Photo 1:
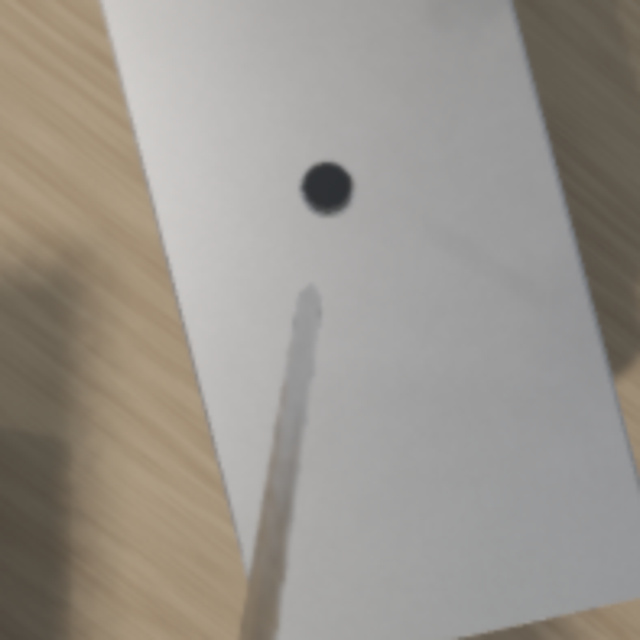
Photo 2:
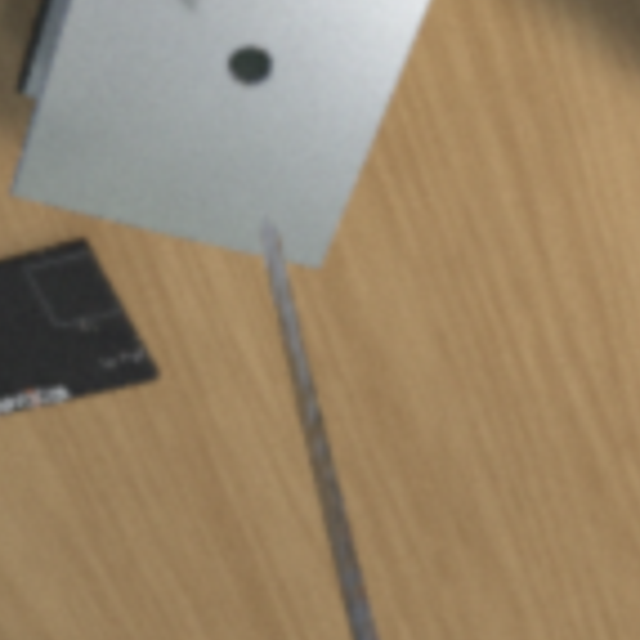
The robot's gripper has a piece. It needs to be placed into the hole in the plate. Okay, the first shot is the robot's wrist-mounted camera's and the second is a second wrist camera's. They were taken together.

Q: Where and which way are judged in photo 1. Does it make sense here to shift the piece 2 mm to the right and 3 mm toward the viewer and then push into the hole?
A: No. That move goes the wrong way. Swing the piece's back end 5.2° to the right, pivoting on its tip. Shift the piece 2 mm to the right and 3 mm away from the viewer. Then guide it straight in.
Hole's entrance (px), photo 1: (327, 189)
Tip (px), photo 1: (312, 284)
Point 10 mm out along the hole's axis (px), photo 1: (331, 238)
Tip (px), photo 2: (265, 217)
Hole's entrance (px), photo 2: (249, 66)
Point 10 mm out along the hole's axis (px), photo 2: (254, 115)
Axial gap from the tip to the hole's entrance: 24 mm
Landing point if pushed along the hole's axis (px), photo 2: (252, 91)
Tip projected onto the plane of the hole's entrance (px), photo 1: (306, 160)
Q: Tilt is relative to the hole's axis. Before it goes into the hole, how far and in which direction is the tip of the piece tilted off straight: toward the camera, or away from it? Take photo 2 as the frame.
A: 3.4° toward the camera
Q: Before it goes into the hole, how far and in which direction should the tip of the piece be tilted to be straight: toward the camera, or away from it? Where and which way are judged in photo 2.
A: 3.4° away from the camera
